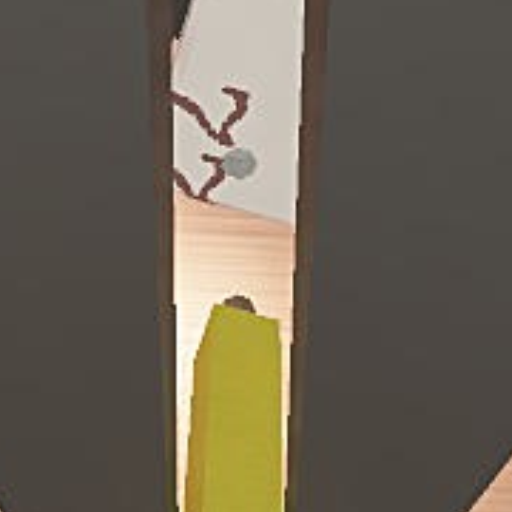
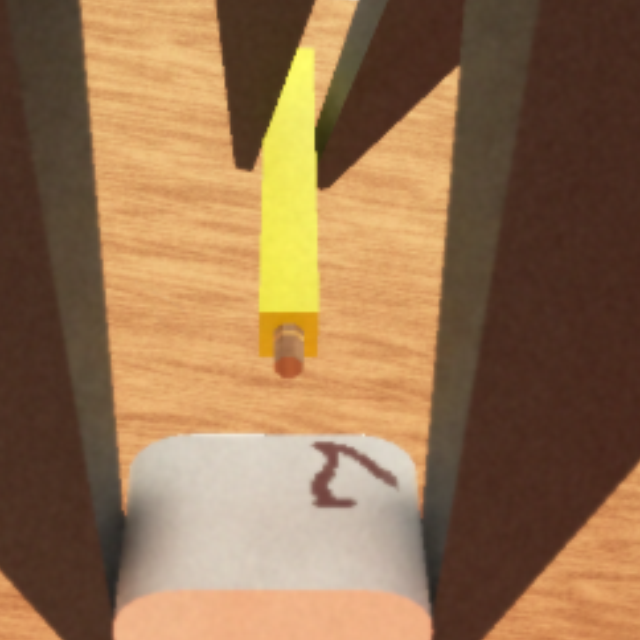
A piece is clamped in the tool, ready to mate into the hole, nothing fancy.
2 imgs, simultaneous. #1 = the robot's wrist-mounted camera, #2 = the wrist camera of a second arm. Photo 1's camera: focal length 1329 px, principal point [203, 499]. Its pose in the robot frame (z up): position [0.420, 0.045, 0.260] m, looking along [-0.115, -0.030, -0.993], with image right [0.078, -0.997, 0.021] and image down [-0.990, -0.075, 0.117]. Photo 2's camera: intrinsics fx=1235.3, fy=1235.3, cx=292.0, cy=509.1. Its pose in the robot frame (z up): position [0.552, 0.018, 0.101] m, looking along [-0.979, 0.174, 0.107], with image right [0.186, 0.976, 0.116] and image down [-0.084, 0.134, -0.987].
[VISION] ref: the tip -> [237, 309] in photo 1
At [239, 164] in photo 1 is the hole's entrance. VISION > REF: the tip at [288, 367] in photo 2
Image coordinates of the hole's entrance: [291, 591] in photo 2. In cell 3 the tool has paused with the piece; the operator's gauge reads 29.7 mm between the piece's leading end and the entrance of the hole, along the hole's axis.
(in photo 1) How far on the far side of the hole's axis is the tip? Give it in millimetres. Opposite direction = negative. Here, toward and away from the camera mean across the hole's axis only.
0.0
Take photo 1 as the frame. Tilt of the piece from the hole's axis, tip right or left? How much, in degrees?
0°
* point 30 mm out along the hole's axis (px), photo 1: [237, 310]
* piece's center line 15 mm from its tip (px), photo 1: [234, 402]
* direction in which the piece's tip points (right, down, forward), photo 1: [0.04, -0.66, 0.75]
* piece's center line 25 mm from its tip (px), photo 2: [288, 224]
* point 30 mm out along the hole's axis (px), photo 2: [289, 365]
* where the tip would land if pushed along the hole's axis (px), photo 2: [291, 591]
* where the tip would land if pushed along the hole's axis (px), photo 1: [239, 164]
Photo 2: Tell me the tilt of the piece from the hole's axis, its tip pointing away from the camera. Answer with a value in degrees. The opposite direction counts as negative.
0
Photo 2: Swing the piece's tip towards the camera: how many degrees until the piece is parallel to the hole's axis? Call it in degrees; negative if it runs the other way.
0
